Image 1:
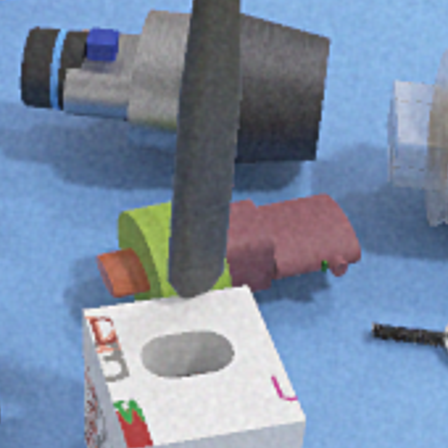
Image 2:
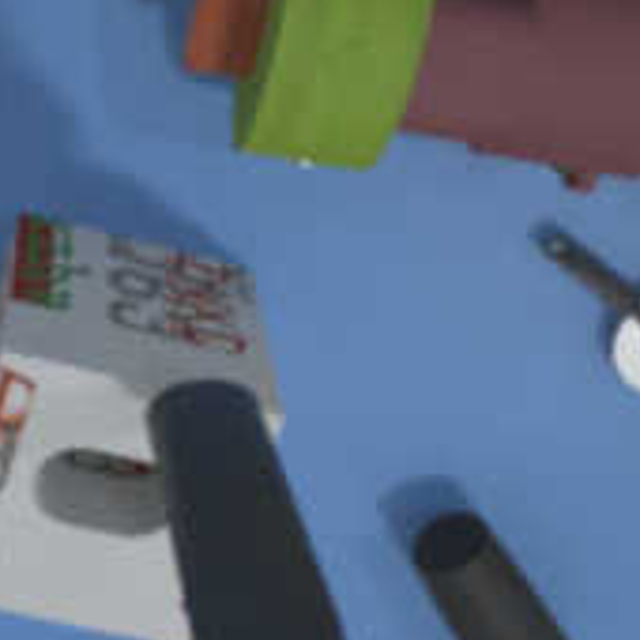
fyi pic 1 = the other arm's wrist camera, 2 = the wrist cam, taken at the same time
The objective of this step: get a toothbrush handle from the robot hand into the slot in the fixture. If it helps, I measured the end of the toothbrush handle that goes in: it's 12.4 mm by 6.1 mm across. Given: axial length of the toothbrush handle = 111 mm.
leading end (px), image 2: (196, 394)
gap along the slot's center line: 0.4 mm
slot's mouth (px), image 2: (106, 493)
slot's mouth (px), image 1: (187, 353)
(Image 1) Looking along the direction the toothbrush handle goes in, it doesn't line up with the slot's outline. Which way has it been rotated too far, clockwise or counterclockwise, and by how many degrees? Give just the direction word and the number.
counterclockwise 22
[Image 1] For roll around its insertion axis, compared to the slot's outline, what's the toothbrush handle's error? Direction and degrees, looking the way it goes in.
Counterclockwise 22°
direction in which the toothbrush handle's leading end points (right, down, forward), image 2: [-0.05, -0.40, 0.91]
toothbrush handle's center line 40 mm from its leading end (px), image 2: (263, 621)
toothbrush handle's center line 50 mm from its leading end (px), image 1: (212, 60)
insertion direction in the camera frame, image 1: [-0.03, 0.64, 0.77]
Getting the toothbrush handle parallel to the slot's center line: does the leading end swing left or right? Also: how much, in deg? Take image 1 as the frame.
0°
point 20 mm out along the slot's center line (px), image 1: (192, 273)
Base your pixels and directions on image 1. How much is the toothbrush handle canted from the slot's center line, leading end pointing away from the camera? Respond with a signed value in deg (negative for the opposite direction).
-6
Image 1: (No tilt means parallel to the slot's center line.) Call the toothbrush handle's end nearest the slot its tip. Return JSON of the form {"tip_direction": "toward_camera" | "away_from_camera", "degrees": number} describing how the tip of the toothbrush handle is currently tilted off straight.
{"tip_direction": "toward_camera", "degrees": 6}
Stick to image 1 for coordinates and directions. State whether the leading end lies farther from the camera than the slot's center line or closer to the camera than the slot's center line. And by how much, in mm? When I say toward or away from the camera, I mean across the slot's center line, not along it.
farther, 17.2 mm
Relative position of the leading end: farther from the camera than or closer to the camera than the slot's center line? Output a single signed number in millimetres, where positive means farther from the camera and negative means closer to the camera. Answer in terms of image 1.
+17.2
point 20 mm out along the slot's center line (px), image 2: (108, 612)
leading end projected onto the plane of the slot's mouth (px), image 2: (196, 392)
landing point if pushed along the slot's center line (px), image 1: (194, 291)
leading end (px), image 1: (194, 290)
